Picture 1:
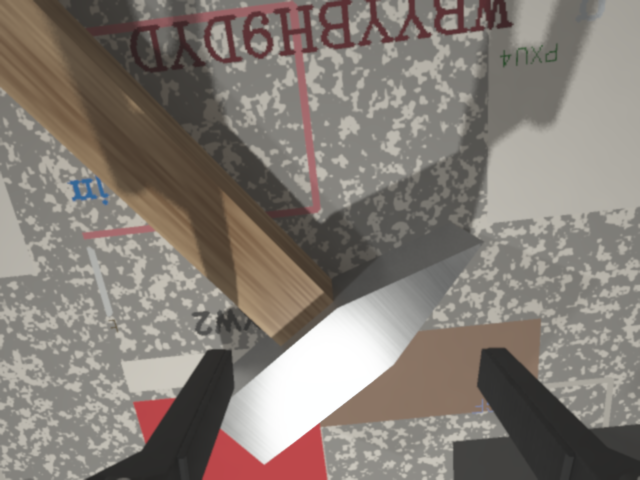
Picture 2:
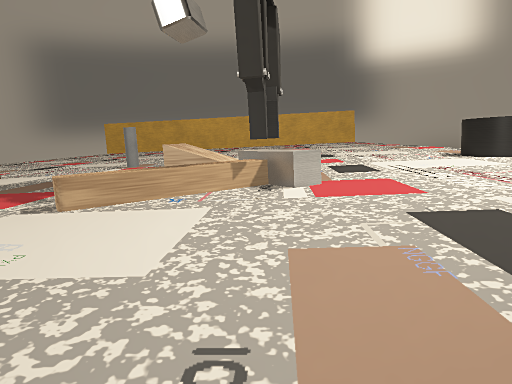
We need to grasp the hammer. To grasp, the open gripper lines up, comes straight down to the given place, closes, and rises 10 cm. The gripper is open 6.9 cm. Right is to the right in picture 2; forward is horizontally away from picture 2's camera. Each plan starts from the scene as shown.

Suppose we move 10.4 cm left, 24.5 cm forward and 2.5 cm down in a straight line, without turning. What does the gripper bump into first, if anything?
The wedge

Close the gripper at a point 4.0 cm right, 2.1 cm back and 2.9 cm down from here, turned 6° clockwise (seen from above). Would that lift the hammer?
No.

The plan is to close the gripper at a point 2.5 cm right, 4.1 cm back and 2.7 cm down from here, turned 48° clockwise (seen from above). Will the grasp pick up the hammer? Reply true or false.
true

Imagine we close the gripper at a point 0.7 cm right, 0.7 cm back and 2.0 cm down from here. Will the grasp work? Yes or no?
Yes

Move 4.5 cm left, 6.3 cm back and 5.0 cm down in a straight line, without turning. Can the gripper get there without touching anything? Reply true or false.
false
